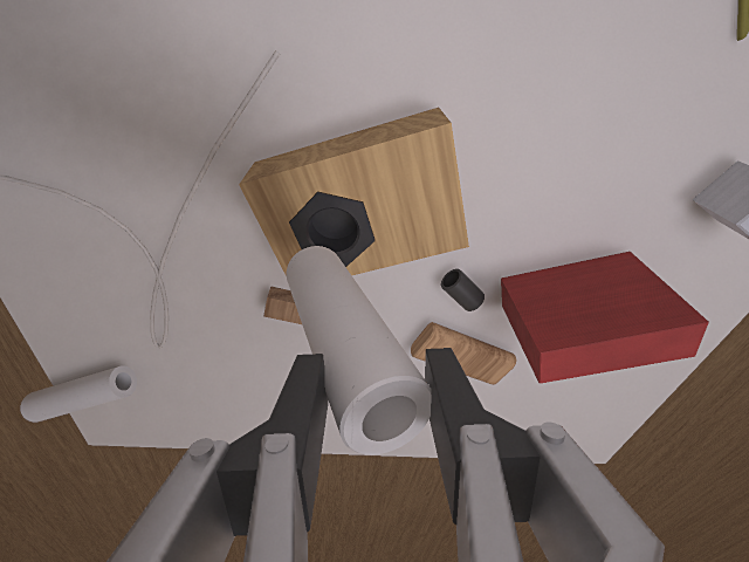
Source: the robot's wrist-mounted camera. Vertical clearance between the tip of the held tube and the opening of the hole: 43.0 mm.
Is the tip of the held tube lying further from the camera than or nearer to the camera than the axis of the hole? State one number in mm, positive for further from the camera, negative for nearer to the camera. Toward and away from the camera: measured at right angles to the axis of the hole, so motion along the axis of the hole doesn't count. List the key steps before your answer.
Leading end at [314, 272], hole at [332, 232]
Gap along the axis ≈ 43.0 mm
Pushed straight in, it lands at [322, 230]
Its miss has a component of 0.0 px nearer to the camera
Scale that way ≈ 1.5 px/mm
Offset = 0.0 / 1.5 = 0.0 mm
Answer: 0.0
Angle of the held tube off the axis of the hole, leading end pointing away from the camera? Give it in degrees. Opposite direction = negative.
13
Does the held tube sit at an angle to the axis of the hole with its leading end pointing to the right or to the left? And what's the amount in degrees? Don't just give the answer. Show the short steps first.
Leading end at [314, 272]
50 mm back along its center line: [342, 326]
If it were straight, that would be at [302, 347]
The difference has a component of 36.9 px to the right
At about 2.65 px/mm, that's 36.9 / 2.65 = 13.9 mm
Its rear end leans asin(13.9 / 50) = 16° that way, so its leading end points to the left
Answer: 16° left
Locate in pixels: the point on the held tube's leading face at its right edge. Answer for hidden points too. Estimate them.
[341, 273]
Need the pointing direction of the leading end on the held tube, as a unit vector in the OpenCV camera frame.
[-0.34, -0.43, 0.84]
